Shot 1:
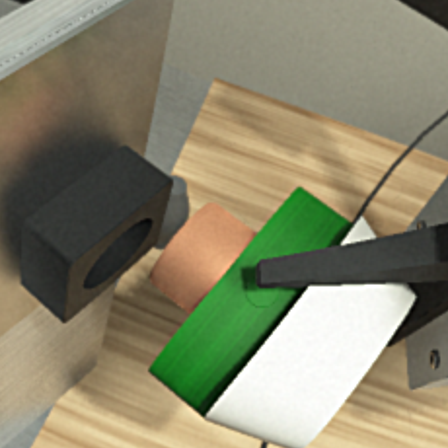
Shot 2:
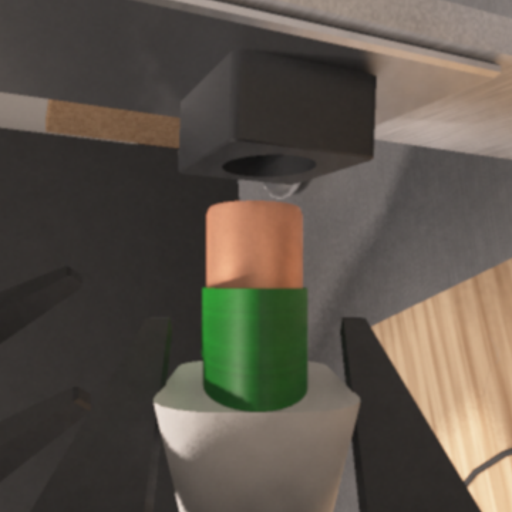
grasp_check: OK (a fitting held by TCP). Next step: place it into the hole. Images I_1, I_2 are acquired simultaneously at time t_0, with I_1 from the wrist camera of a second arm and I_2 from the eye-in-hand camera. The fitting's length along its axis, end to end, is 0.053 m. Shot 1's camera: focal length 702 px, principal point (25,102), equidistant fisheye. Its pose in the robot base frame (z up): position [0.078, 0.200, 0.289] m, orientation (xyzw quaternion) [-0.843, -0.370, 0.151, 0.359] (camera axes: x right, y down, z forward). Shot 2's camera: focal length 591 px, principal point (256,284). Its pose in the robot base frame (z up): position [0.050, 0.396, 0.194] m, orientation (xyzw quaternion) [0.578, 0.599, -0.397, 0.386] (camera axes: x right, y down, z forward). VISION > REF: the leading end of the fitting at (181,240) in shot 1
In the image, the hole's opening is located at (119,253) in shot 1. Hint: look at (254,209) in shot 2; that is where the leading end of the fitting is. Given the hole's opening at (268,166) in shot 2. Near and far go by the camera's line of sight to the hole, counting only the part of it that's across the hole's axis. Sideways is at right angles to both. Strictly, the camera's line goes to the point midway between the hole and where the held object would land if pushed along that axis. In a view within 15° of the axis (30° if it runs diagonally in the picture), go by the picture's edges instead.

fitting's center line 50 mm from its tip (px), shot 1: (345,367)
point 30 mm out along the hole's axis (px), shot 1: (212,329)
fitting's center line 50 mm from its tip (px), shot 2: (254,474)
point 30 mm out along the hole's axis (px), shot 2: (263,310)
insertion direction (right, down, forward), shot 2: [0.03, -1.00, 0.00]
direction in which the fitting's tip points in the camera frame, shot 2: [0.00, -1.00, 0.00]
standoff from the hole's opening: 10.4 mm
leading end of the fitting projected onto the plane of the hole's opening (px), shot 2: (256,154)
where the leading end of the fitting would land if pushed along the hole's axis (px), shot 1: (148,215)
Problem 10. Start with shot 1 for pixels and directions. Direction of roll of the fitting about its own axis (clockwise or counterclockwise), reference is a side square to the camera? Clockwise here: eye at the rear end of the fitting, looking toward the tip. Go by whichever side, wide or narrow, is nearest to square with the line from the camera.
clockwise
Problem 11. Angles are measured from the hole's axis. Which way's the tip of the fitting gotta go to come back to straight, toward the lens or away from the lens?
Away
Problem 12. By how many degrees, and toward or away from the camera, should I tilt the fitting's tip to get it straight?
2 degrees, away from the camera.
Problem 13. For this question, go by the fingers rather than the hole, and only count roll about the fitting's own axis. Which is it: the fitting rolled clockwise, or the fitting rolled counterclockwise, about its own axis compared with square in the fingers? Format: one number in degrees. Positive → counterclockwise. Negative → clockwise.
-1
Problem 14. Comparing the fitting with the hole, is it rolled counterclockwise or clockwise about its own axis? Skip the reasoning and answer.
counterclockwise
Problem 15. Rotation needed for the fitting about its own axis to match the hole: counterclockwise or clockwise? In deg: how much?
clockwise, 21 degrees
